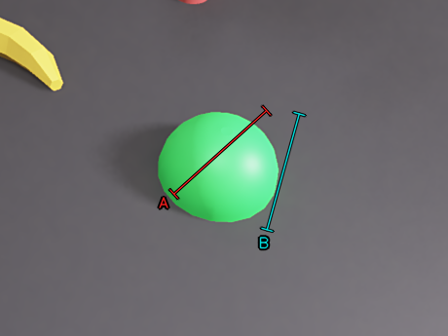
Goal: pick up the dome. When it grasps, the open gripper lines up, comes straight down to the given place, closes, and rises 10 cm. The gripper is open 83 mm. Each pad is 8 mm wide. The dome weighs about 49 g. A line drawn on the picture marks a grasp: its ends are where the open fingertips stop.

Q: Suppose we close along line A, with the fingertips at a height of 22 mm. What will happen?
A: It slips out of the fingers as they lift.
